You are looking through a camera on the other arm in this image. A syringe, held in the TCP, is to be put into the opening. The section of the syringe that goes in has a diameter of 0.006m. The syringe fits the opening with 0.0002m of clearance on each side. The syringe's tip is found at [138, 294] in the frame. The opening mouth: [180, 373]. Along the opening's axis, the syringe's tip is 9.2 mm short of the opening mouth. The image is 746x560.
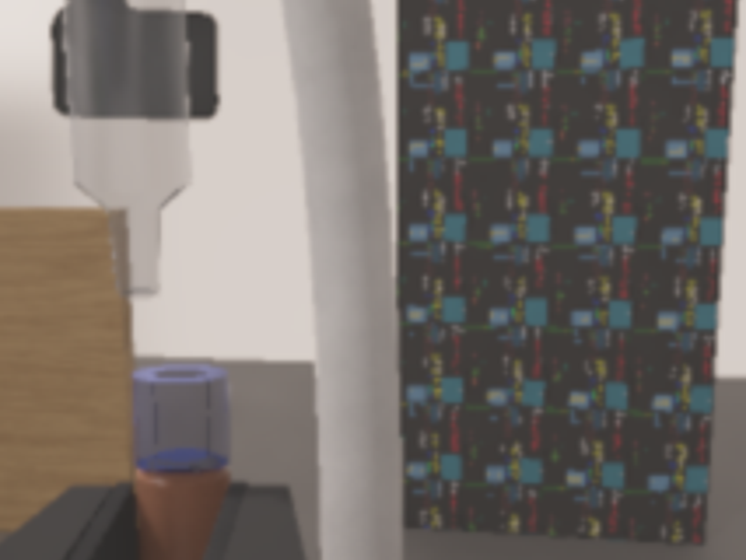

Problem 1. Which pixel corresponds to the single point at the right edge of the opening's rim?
[208, 372]

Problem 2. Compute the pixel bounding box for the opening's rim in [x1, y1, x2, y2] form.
[152, 368, 208, 378]

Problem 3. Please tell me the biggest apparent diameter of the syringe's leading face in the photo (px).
42 px

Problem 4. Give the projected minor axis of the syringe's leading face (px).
10 px

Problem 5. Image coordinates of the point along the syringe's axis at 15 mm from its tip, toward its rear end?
[132, 163]

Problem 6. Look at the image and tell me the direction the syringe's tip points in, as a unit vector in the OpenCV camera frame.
[-0.02, 0.94, 0.34]

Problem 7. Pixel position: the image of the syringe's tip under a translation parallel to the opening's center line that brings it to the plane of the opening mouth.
[141, 372]

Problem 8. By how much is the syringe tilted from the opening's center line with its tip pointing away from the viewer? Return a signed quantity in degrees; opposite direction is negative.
8.2

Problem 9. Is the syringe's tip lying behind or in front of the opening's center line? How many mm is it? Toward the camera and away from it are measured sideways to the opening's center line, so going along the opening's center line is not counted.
Can't tell exactly from this view: probably between 1.0 mm in front and 9.0 mm behind. A closer look or another angle would help.

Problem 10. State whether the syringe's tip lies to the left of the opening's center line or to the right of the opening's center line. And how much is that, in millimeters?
left, 4.5 mm
